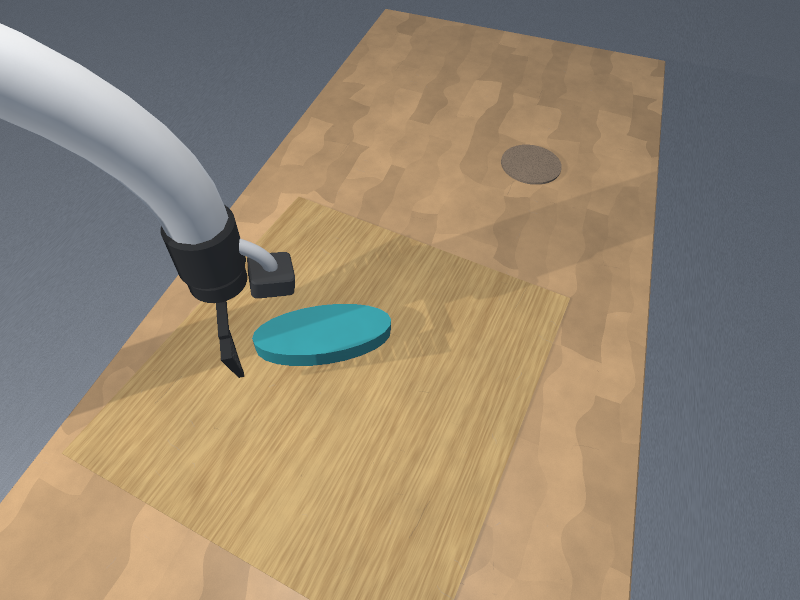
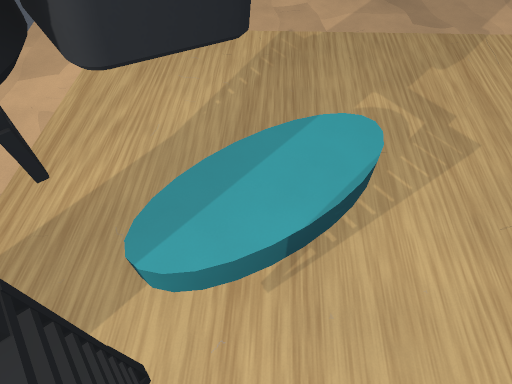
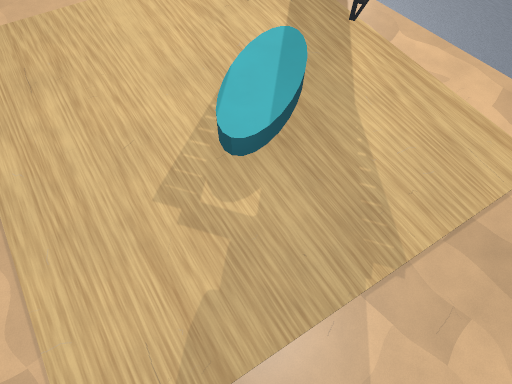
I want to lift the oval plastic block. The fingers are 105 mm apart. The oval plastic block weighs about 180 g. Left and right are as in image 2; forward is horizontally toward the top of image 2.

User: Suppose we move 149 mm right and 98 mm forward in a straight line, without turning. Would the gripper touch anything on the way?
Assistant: No.
